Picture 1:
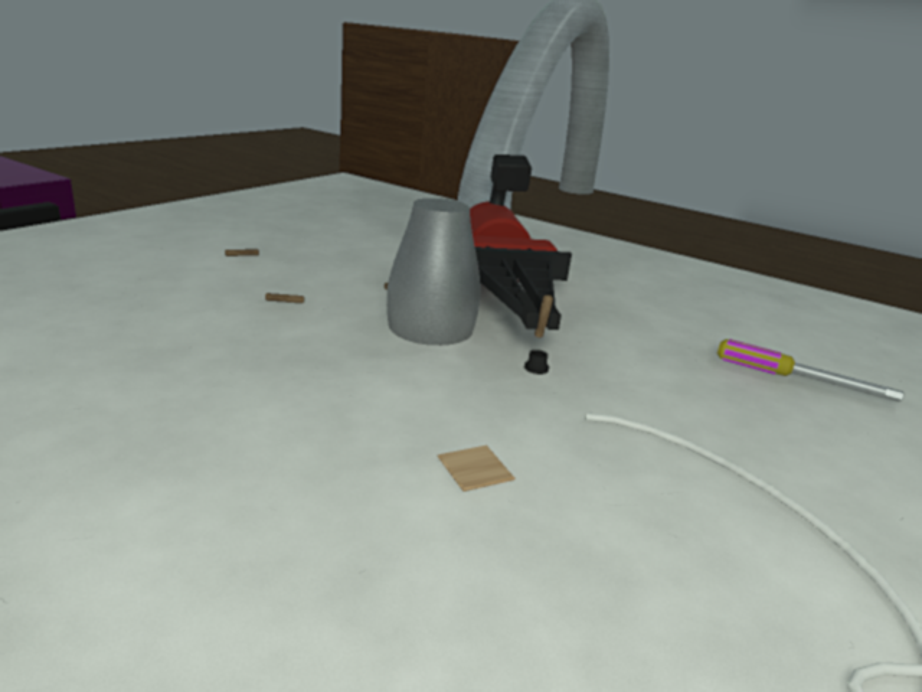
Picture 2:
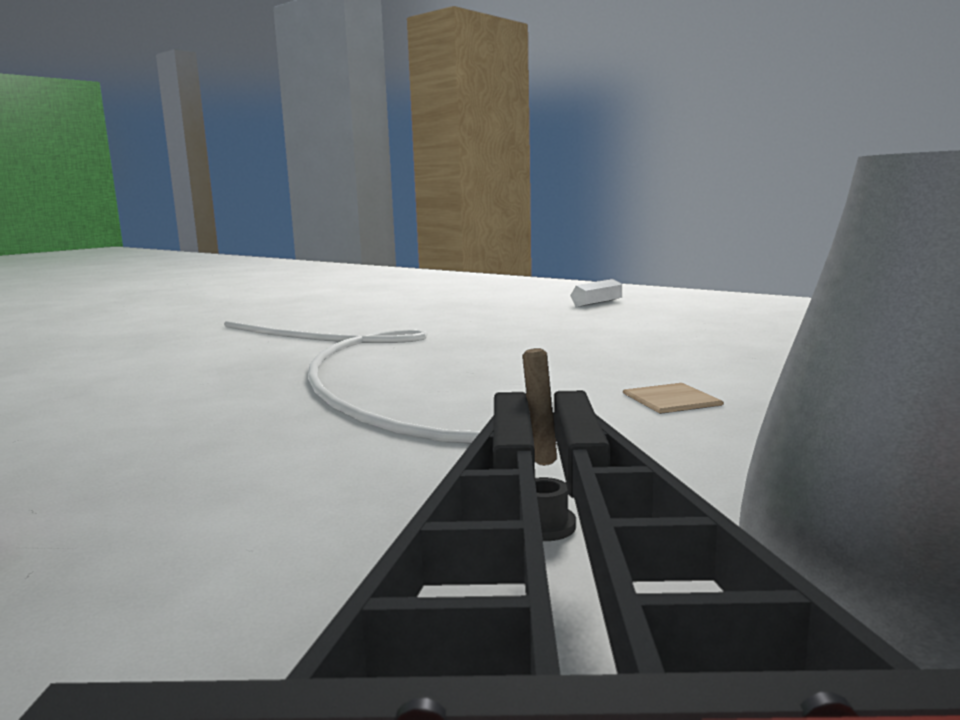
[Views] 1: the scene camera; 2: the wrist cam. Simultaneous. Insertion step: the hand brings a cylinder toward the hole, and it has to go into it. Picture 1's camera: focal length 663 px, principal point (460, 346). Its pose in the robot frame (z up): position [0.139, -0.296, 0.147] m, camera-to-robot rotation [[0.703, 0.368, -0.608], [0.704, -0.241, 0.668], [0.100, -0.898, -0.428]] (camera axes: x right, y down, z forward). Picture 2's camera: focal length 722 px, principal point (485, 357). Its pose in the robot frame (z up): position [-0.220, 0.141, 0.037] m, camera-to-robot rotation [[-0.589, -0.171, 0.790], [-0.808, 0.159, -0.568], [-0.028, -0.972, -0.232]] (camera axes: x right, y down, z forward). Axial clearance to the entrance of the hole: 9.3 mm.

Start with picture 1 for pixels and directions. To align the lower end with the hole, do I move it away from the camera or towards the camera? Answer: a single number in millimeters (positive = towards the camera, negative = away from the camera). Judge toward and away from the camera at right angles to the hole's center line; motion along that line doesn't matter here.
+6.3
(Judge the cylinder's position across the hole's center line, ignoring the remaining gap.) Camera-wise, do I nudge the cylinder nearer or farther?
nearer
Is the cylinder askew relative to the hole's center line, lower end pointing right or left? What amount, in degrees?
5° left
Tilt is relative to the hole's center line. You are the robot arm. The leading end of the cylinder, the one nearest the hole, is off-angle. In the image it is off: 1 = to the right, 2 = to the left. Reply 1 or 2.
2
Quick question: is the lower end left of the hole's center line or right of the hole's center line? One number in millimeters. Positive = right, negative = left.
-2.1
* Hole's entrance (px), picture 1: (538, 353)
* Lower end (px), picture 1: (538, 336)
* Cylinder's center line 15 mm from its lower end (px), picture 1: (543, 315)
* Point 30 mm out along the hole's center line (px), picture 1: (545, 311)
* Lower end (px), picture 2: (545, 462)
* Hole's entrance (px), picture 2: (543, 486)
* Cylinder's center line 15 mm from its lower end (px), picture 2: (539, 404)
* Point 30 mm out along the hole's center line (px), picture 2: (542, 374)
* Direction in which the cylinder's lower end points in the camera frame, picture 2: [0.11, 0.97, 0.23]
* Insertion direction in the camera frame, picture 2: [0.03, 0.97, 0.23]
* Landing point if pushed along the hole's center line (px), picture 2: (545, 497)
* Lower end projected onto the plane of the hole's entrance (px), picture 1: (536, 349)
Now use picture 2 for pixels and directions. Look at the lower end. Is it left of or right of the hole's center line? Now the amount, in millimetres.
0.5 mm right
